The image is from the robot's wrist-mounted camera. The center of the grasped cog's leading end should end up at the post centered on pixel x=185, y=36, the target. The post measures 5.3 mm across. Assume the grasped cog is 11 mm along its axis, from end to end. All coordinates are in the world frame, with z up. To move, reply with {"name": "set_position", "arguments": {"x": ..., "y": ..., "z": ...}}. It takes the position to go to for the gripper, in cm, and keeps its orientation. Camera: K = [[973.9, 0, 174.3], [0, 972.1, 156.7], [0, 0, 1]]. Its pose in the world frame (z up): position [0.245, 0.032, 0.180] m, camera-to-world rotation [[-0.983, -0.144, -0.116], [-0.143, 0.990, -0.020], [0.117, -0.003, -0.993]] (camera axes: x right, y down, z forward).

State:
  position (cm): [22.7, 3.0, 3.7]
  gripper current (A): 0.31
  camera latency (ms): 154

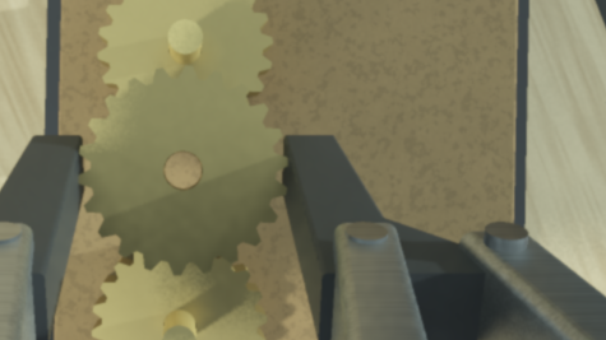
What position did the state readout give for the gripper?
[22.7, 3.0, 3.7]
